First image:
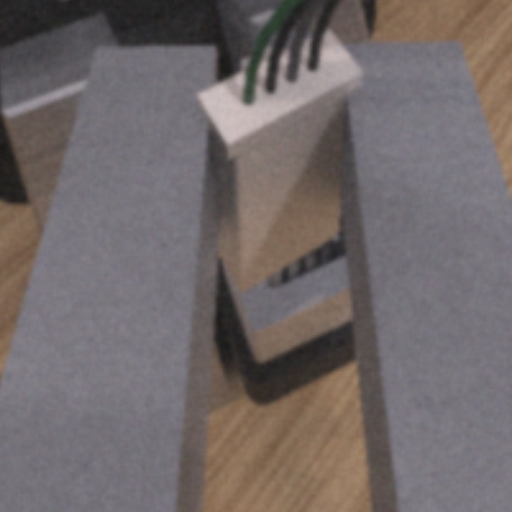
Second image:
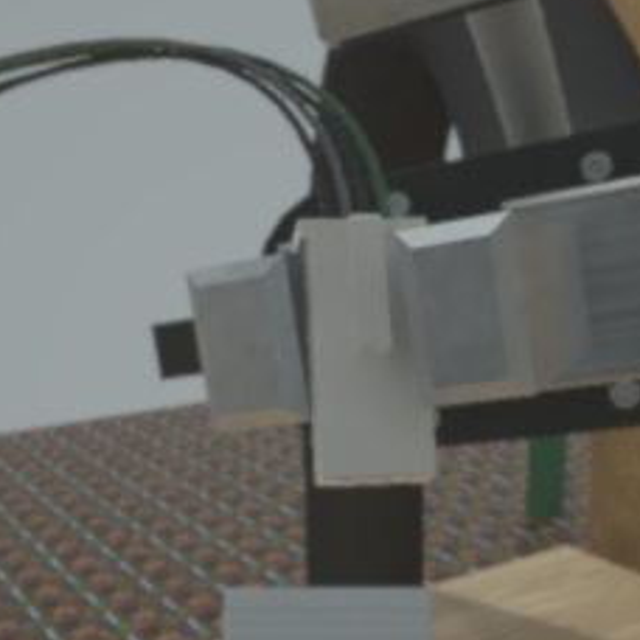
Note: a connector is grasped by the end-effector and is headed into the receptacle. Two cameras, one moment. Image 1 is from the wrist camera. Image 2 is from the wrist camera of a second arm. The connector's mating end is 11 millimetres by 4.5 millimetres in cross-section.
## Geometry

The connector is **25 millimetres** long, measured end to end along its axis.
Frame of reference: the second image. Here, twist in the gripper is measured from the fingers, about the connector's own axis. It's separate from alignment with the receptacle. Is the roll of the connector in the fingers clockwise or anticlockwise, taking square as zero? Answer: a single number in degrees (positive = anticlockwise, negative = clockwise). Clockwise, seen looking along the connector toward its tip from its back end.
30

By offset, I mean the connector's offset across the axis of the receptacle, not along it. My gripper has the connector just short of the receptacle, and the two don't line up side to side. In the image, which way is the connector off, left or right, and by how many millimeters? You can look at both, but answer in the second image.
Right, 4 mm

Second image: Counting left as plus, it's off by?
-4 mm

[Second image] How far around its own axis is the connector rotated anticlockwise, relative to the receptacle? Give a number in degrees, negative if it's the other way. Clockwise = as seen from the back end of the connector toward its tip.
8

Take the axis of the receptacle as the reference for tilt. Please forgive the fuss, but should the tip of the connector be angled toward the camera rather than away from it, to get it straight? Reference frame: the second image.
Yes

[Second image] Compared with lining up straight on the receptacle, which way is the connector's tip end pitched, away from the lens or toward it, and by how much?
Away from the lens, 6°

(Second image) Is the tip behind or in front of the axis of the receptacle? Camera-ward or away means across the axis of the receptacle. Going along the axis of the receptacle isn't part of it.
Behind

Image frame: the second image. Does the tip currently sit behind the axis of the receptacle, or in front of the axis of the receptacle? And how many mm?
Behind, 2 mm

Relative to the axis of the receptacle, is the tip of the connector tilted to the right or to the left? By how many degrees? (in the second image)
Right, 3°

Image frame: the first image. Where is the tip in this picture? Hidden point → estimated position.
(279, 243)

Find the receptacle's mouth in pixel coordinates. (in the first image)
(310, 243)

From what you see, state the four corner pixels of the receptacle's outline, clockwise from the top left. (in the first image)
(251, 242), (348, 198), (370, 244), (269, 291)

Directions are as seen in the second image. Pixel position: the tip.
(376, 481)

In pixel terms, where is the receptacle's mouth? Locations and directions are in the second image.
(328, 596)

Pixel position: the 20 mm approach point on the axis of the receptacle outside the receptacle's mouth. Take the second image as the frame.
(328, 384)

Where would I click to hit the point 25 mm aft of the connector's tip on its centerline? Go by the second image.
(358, 231)

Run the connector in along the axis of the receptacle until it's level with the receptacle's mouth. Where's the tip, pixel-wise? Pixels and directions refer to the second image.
(377, 599)

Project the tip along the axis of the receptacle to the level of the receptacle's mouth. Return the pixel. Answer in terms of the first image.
(280, 283)
